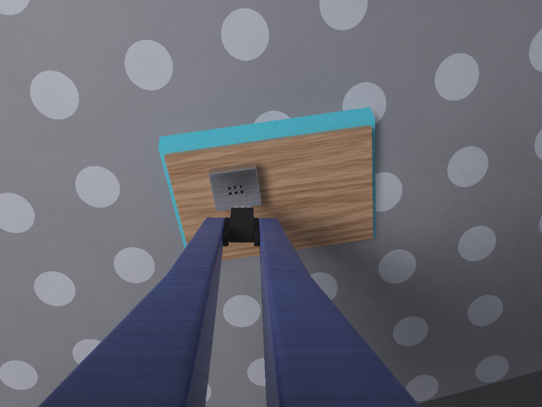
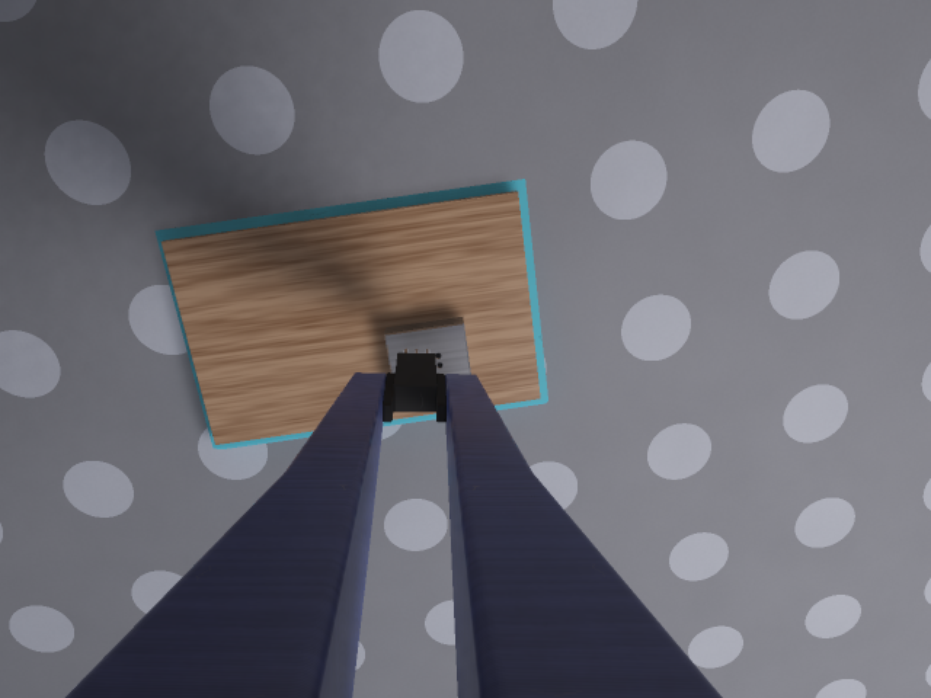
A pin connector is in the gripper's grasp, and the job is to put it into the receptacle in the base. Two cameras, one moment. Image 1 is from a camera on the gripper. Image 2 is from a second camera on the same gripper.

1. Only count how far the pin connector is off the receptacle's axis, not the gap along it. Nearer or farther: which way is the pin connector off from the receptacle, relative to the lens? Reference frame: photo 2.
Nearer
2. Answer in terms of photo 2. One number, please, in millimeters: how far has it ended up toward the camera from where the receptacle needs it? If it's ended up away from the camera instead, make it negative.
+4.3 mm
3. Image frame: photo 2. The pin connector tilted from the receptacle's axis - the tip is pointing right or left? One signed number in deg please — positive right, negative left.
-1.0
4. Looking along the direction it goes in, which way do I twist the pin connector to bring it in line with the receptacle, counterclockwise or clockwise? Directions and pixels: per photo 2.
Twist it 9.7° counterclockwise.
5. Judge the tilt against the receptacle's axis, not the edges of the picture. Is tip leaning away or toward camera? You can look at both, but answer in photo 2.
toward
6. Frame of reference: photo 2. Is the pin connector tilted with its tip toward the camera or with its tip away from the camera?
It's tilted 4.3° with its tip toward the camera.
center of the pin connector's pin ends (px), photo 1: (242, 209)
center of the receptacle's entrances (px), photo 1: (235, 190)
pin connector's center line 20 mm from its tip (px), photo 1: (241, 229)
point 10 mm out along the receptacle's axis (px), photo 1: (235, 199)
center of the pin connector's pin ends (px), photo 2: (416, 355)
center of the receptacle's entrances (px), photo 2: (429, 362)
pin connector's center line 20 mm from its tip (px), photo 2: (415, 389)
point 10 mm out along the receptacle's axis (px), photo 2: (428, 374)
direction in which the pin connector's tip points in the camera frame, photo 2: [-0.06, -0.35, 0.94]
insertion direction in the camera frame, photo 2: [-0.04, -0.28, 0.96]
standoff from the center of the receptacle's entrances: 9.4 mm
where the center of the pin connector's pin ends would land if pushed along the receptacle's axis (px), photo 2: (417, 345)
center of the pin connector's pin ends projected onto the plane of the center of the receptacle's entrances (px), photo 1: (242, 199)
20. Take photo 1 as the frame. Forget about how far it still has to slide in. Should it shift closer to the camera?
Yes
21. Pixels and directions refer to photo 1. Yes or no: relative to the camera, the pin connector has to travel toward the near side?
Yes
